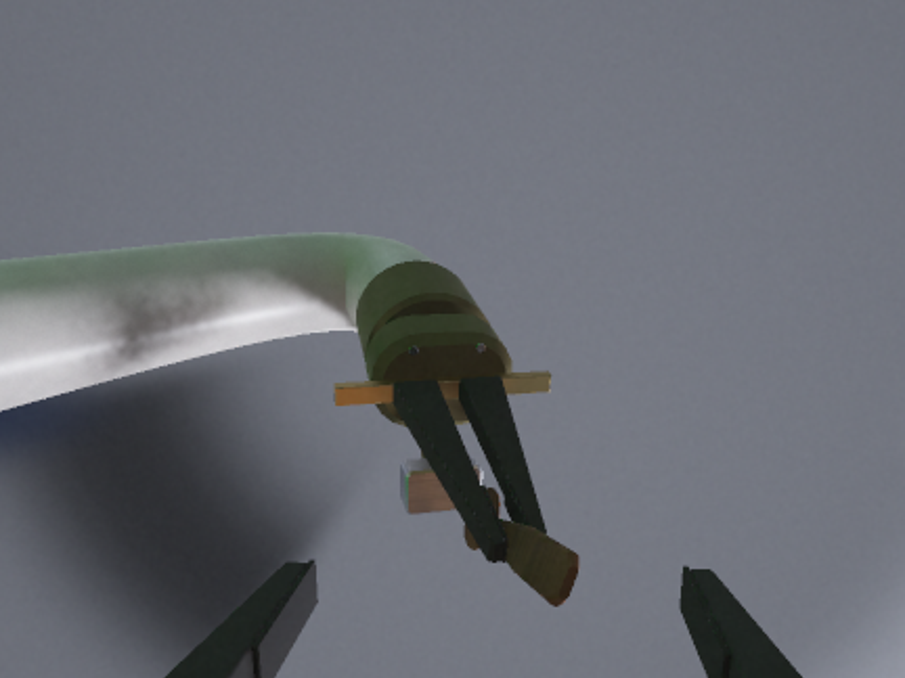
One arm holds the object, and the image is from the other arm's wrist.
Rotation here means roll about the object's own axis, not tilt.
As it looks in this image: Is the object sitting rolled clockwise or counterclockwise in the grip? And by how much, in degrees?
clockwise, 26 degrees

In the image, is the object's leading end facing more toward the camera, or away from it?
toward

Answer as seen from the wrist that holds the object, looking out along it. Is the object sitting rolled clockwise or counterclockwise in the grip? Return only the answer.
counterclockwise
